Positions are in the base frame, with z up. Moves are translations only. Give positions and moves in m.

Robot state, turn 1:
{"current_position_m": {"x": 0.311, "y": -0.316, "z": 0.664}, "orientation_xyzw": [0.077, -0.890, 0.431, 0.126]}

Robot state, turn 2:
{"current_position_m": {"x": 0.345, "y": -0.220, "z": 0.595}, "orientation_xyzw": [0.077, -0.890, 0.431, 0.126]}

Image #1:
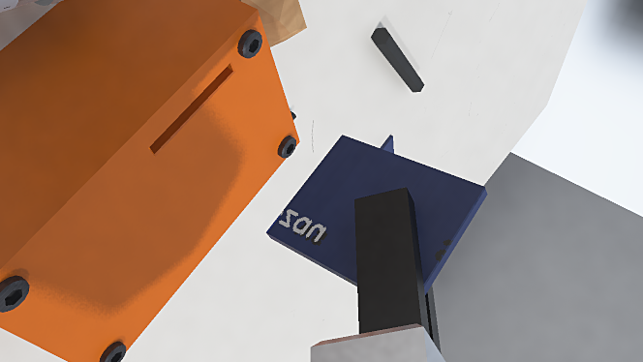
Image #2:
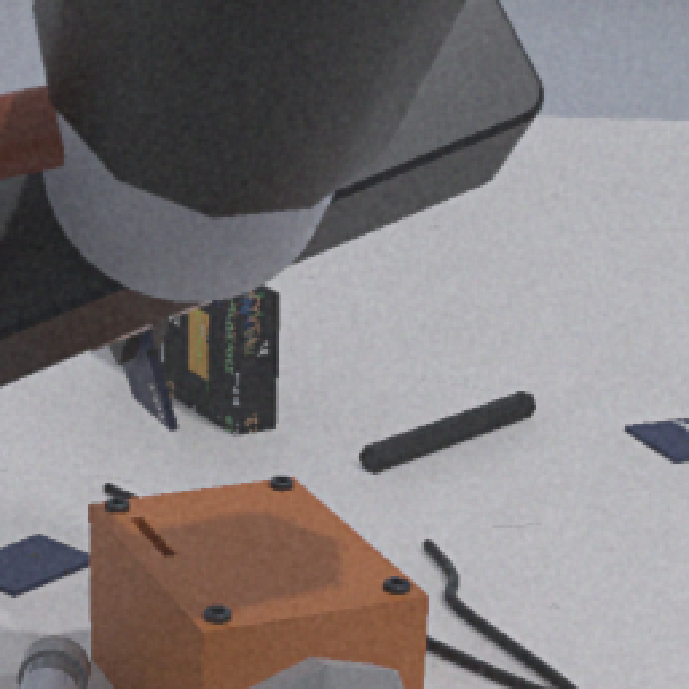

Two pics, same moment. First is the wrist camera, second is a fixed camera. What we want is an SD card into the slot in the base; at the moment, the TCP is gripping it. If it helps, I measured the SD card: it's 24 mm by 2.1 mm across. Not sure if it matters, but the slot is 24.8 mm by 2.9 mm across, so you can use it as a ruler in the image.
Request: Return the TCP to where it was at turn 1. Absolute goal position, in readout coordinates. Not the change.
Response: {"x": 0.311, "y": -0.316, "z": 0.664}
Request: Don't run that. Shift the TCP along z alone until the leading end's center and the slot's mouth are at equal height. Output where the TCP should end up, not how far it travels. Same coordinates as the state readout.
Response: {"x": 0.345, "y": -0.220, "z": 0.564}
